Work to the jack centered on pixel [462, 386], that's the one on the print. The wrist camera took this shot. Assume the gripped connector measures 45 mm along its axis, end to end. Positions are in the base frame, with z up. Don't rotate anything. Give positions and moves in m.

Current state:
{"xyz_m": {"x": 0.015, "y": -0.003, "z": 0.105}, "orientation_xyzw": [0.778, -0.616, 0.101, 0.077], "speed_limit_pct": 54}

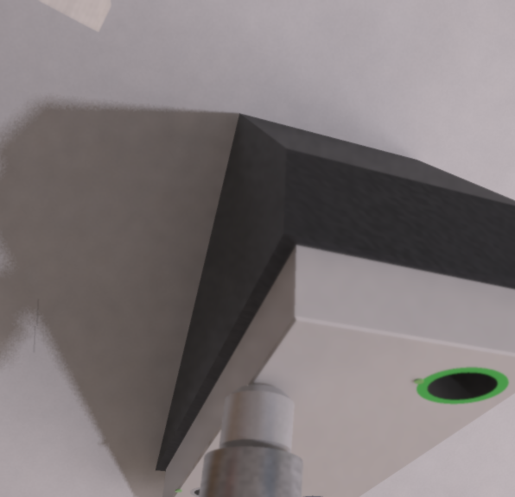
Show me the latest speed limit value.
54%
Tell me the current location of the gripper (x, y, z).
{"x": 0.015, "y": -0.003, "z": 0.105}
